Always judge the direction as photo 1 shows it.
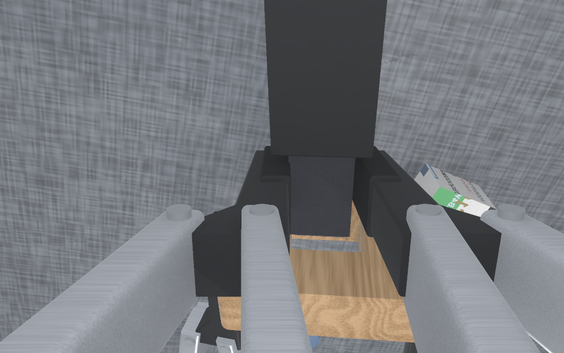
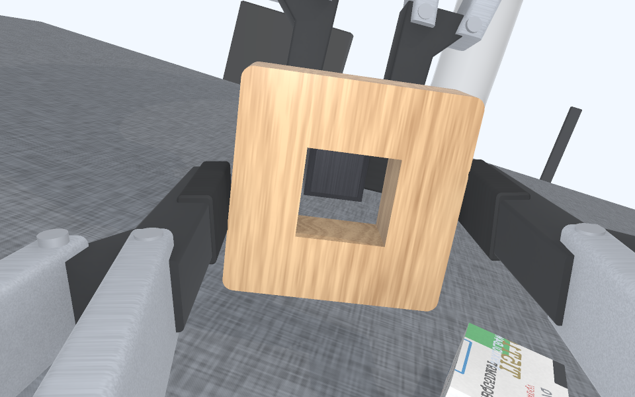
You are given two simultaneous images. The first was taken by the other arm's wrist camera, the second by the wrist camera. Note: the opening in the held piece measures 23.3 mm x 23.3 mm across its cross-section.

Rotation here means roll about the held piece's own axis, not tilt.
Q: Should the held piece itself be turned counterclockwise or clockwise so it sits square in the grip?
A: clockwise
